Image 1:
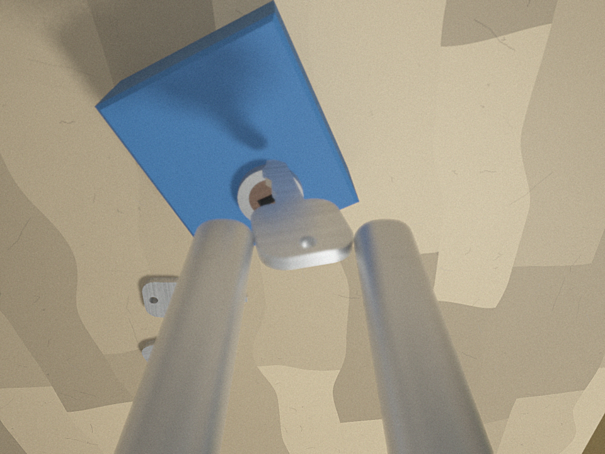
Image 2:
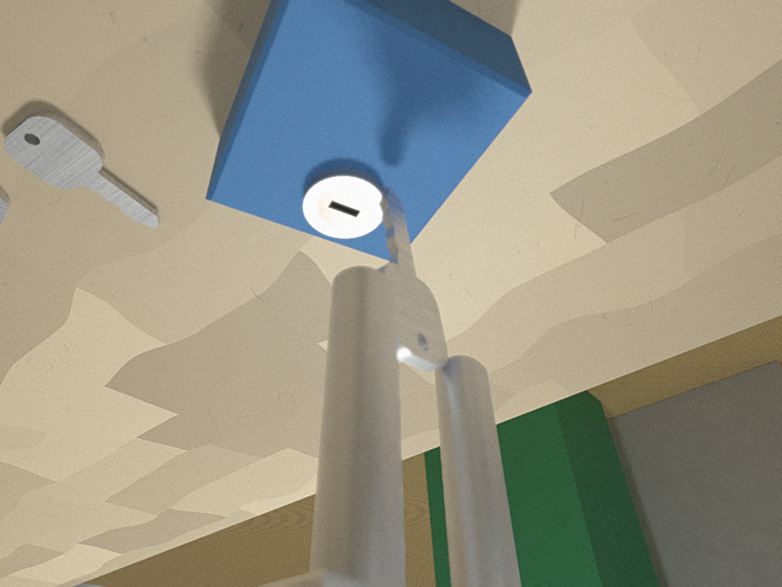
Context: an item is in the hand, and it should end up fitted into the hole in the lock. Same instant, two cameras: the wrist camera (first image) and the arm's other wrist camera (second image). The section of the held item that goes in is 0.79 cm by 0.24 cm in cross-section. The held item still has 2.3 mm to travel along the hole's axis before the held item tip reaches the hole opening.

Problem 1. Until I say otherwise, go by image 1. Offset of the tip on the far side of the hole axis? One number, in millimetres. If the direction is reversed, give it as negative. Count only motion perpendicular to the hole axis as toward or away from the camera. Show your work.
Image 1: tip at (270, 163), hole at (270, 198)
Image 2: tip at (387, 190), hole at (344, 209)
Let g be the gap along the axis, d the offset away from image 1's camera, and s the offset to the right in image 1
s ≈ 0.1 mm
In image 1 it looks -10.4 mm out along the axis: 0.5 g + 0.86 d = -10.4
In image 2 it looks 10.5 mm across the axis (right is positive): -0.78 d + 0.62 s = 10.5
Solving: g = 2.2 mm, d = -13.4 mm
Answer: -13.4
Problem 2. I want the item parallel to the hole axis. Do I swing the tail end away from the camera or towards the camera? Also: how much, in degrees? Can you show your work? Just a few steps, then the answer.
Tip at (270, 163)
30 mm back along its center line: (295, 218)
If it were straight, that would be at (271, 218)
The difference has a component of 1.4 px away from the camera
At about 3.52 px/mm, that's 1.4 / 3.52 = 0.4 mm
Its tail end leans asin(0.4 / 30) = 1° that way, so its tip points towards the camera
Answer: 1° towards
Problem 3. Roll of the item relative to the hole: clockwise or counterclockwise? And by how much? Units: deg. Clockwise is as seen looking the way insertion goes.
24° clockwise
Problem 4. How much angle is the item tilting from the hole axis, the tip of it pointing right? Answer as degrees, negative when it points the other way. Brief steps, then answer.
Tip at (270, 163)
30 mm back along its center line: (295, 218)
If it were straight, that would be at (271, 218)
The difference has a component of 24.0 px right
At about 4.2 px/mm, that's 24.0 / 4.2 = 5.7 mm
Its tail end leans asin(5.7 / 30) = 11° that way, so its tip points left
Answer: -11
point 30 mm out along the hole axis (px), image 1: (271, 257)
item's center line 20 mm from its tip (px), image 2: (400, 258)
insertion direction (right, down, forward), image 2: [-0.05, -0.77, 0.63]
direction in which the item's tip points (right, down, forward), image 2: [-0.15, -0.86, 0.49]
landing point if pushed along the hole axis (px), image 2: (387, 184)
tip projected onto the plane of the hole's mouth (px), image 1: (270, 160)
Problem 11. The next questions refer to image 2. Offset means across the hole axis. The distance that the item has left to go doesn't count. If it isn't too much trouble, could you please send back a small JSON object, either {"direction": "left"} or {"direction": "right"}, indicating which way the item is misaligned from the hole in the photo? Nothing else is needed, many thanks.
{"direction": "right"}
